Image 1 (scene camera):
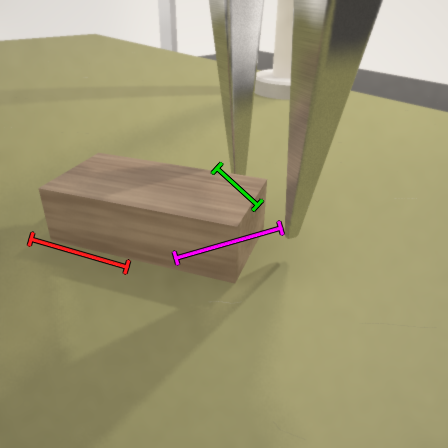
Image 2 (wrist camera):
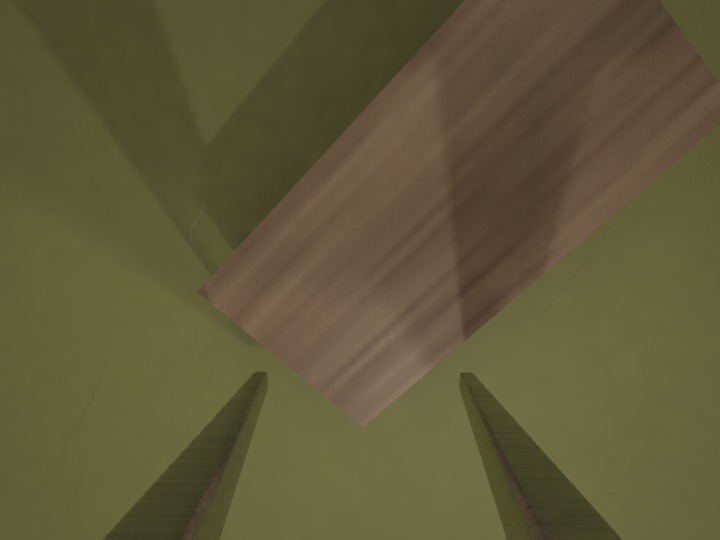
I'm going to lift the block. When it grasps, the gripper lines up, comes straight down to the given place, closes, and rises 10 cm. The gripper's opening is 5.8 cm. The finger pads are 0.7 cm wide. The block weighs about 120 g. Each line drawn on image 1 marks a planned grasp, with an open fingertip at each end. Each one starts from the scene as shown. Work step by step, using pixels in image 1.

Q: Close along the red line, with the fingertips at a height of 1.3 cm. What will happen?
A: Open fingertips: [31, 239] and [126, 267]
Way in: clear.
Between the pads: nothing. They close 1.4 cm to the side of it.
Answer: The fingers miss it, and close on air.

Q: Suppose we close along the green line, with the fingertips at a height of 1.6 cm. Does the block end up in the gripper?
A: Open fingertips: [217, 168] and [257, 205]
Way in: a finger hits the block at [265, 180].
Answer: No.
